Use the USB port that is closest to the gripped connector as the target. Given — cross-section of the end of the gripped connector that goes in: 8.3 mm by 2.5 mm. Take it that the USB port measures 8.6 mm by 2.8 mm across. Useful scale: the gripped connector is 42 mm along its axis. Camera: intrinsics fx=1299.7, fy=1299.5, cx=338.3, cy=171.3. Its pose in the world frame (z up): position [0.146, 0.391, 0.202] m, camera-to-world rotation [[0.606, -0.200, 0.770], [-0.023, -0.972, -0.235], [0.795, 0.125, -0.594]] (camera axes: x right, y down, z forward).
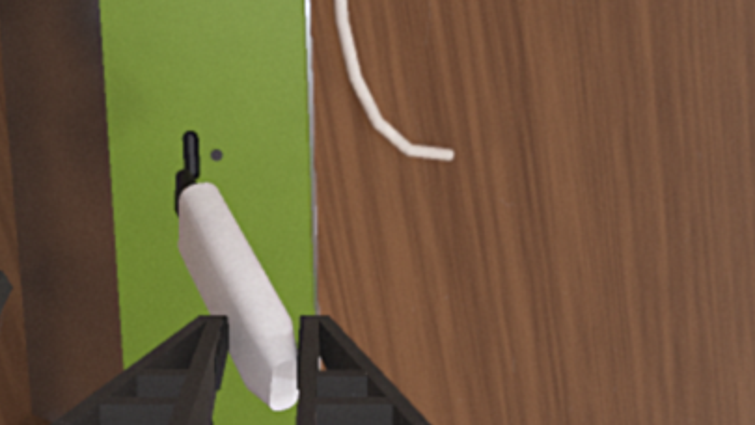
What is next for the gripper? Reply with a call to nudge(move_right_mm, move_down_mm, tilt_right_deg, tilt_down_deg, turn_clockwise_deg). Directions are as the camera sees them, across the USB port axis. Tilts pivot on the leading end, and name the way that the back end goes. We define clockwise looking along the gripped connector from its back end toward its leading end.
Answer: nudge(-1.2, 0.1, -23, -22, -2)
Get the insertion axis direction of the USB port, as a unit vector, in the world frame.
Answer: [0.79, 0.00, -0.61]
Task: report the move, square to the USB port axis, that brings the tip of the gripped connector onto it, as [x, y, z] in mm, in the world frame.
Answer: [-0.7, -0.1, -0.9]
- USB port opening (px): [191, 155]
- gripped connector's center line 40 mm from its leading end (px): [279, 374]
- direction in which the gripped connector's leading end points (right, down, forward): [-0.39, -0.56, 0.73]
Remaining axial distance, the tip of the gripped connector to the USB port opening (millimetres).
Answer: Unclear when looking along the axis: probably 8 to 31 mm. A look from the side would settle it.
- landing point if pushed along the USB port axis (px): [198, 154]
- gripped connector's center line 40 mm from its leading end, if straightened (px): [143, 275]
